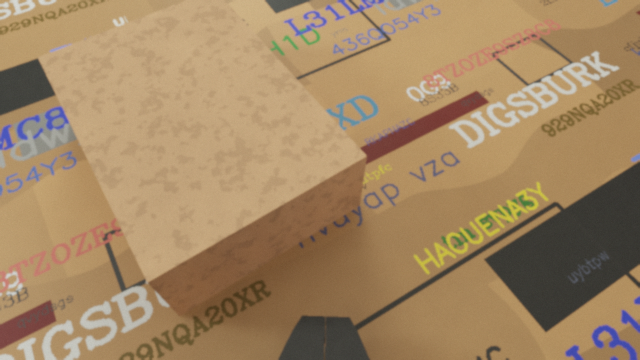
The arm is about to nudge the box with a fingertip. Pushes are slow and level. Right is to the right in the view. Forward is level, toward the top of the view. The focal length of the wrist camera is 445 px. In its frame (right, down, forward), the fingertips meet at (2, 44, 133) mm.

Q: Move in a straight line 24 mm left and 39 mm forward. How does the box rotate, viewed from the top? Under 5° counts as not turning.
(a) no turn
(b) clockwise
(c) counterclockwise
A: a

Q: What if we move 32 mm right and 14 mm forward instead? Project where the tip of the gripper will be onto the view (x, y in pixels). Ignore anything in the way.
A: (427, 281)

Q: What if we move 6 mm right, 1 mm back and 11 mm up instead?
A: (348, 320)
